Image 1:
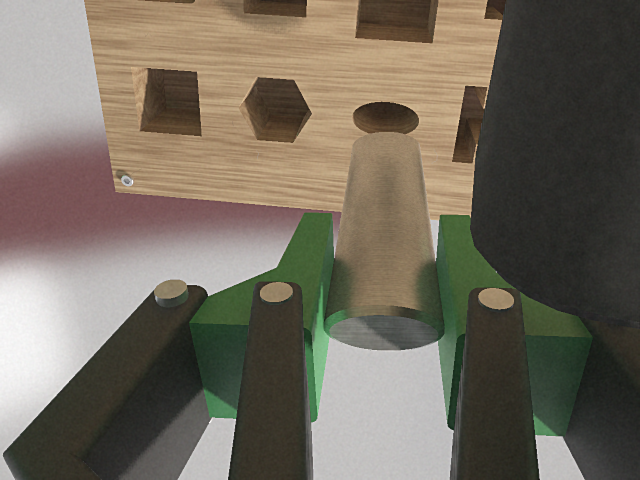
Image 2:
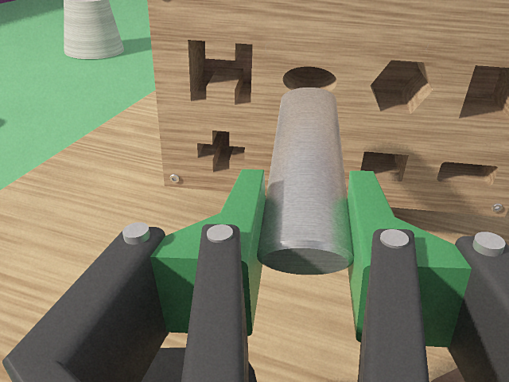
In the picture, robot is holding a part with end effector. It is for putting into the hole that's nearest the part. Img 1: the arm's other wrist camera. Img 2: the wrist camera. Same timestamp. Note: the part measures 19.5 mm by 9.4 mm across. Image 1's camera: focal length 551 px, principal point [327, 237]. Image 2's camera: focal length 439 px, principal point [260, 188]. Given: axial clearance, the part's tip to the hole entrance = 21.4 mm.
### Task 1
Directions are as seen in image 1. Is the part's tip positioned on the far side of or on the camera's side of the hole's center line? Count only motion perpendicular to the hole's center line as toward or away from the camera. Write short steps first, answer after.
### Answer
Image 1: tip at [386, 146], hole at [385, 119]
Image 2: tip at [308, 98], hole at [309, 80]
Let g be the gap along the axis, d the offset away from image 1's camera, and s the offset to the right in image 1
s ≈ 0.3 mm
In image 1 it looks 7.6 mm out along the axis: 0.32 g + 0.95 d = 7.6
In image 2 it looks 6.2 mm out along the axis: 0.33 g - 0.94 d = 6.2
Solving: g = 21.2 mm, d = 0.9 mm
Answer: Far side

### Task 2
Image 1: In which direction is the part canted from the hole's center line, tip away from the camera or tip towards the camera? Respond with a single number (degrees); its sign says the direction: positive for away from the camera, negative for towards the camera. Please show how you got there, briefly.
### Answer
If it were straight, the part would be seen about 21° from end-on
It's seen about 20° from end-on
Its rear end leans 21 - 20 = 1° towards the camera, so its tip points away from the camera
Answer: +1

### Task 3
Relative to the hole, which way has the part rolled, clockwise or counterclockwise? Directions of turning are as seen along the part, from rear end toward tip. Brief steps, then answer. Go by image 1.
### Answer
Across its tip, its midline runs from [357, 146] to [415, 146]
Matched to the hole, that would run from [357, 143] to [415, 148]
So it's rolled about 5° counterclockwise
Answer: Counterclockwise
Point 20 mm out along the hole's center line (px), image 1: [385, 141]
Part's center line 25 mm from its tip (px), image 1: [385, 181]
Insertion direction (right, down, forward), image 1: [0.10, -0.51, 0.86]
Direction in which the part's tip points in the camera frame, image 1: [0.10, -0.50, 0.86]
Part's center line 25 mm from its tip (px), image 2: [307, 130]
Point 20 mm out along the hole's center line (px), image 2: [309, 99]
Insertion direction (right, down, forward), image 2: [0.10, -0.54, 0.83]
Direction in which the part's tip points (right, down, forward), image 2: [0.10, -0.55, 0.83]
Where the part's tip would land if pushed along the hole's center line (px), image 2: [308, 78]
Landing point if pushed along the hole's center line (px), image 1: [386, 122]
